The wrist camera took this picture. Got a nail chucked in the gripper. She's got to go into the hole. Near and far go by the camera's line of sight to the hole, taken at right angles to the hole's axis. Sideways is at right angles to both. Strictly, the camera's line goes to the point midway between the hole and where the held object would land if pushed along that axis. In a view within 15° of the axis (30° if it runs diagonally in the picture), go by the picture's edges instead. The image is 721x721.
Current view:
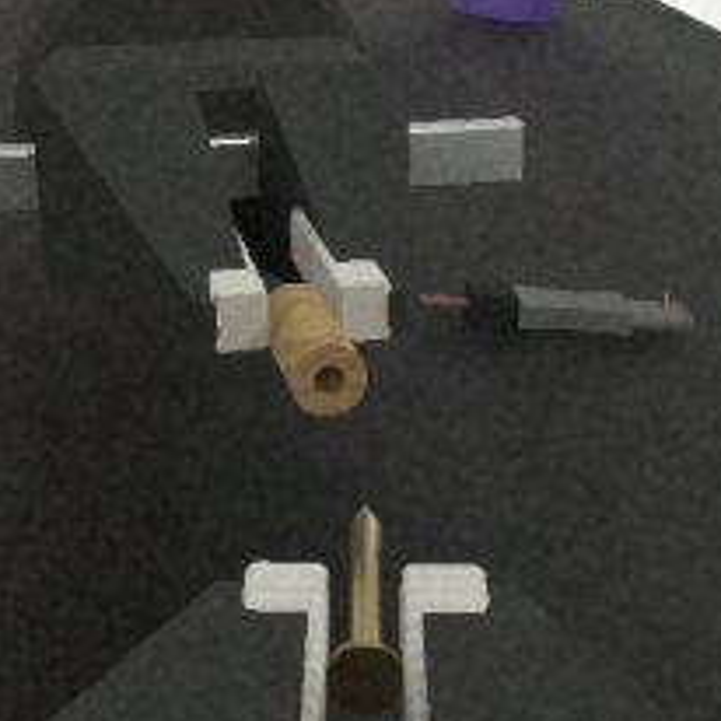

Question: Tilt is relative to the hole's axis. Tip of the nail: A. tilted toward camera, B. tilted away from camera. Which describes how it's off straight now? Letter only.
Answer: B

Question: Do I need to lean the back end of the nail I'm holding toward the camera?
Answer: No.

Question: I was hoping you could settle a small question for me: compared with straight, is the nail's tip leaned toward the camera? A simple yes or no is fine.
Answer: No

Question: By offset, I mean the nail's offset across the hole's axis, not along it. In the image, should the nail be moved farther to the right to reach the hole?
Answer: Yes

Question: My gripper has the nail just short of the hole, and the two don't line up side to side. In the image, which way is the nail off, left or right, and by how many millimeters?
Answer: Left, 3.0 mm

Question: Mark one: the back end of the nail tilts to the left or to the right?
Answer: left

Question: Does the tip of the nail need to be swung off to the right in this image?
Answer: No.
